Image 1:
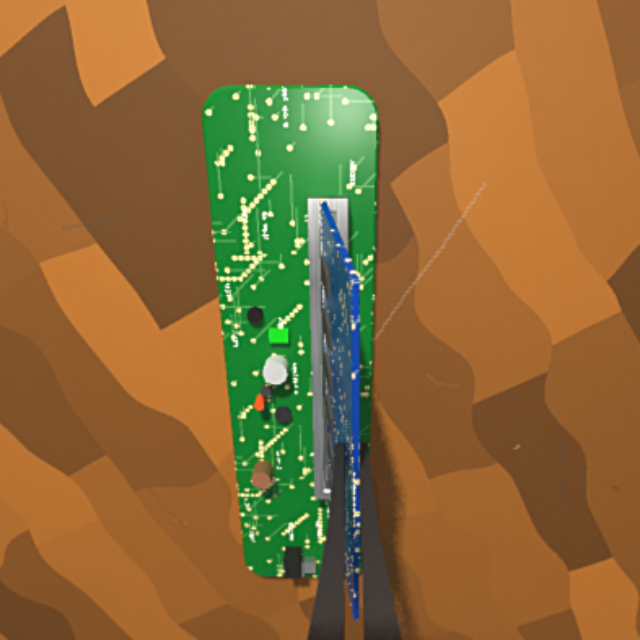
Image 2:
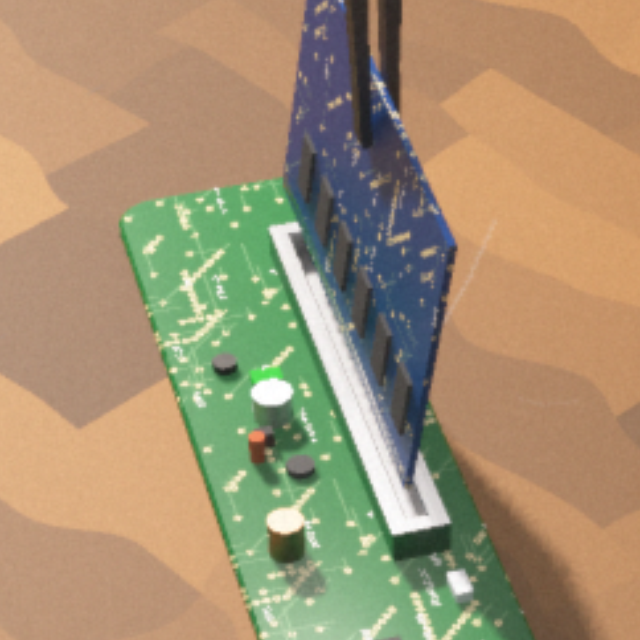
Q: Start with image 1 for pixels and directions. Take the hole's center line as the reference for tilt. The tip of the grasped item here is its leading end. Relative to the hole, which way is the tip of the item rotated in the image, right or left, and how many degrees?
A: Left, 8 degrees
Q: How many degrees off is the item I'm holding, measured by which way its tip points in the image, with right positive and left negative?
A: -8°
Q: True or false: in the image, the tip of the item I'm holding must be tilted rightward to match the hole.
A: True
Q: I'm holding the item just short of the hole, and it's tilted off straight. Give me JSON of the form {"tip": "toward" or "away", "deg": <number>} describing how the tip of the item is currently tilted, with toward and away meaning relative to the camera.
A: {"tip": "toward", "deg": 5}
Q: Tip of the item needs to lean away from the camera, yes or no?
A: Yes
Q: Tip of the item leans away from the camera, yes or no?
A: No
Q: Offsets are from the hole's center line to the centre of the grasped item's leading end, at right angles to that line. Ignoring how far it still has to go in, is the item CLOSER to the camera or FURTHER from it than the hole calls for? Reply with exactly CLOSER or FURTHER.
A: CLOSER
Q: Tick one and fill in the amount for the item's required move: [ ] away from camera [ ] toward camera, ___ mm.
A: Away from camera, 6.1 mm
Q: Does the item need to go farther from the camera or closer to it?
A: Farther from the camera, by 6.1 mm.
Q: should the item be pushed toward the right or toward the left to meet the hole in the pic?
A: toward the right
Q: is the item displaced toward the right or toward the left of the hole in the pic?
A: toward the left
